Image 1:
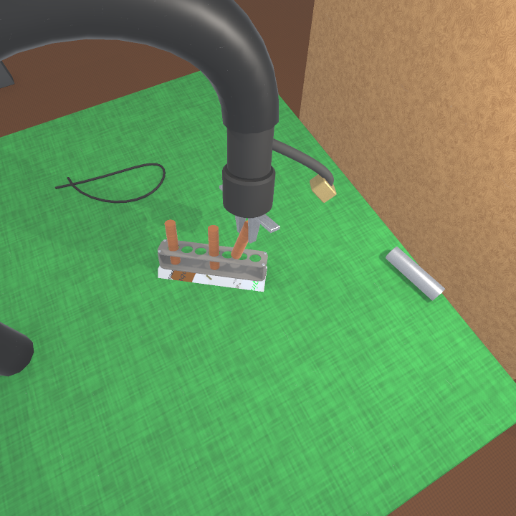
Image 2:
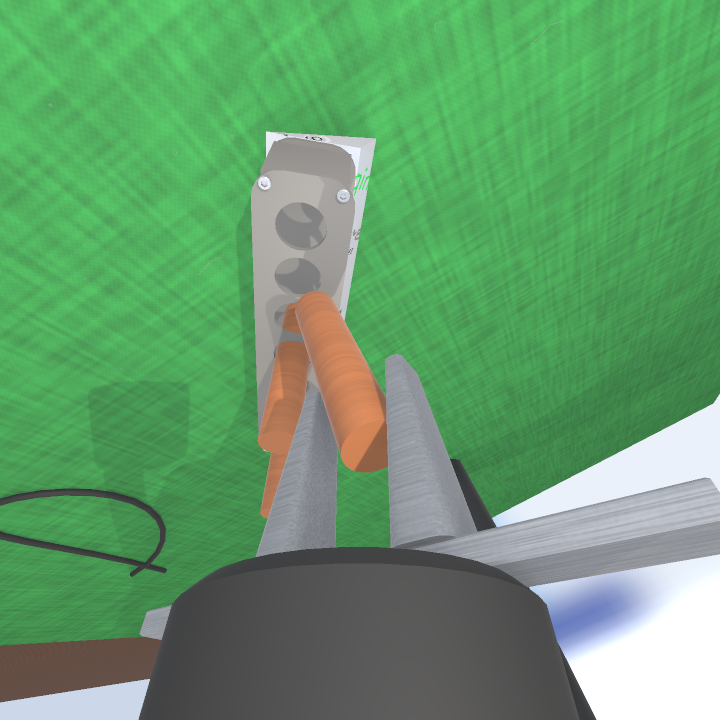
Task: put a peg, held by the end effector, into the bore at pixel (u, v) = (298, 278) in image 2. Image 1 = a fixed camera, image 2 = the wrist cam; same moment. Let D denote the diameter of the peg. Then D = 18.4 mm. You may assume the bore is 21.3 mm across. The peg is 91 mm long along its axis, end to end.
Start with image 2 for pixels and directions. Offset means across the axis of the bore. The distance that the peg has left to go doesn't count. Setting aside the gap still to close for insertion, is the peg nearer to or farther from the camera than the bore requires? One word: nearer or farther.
farther

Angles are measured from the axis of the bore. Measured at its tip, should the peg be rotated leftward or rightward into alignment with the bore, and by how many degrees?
Rightward, 12°

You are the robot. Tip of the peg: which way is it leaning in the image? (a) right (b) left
b

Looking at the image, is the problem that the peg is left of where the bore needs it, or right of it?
It's right of it.

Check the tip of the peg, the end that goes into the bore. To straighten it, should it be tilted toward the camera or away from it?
Toward the camera

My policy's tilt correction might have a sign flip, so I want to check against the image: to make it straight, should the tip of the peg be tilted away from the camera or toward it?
The tip should be tilted toward the camera.
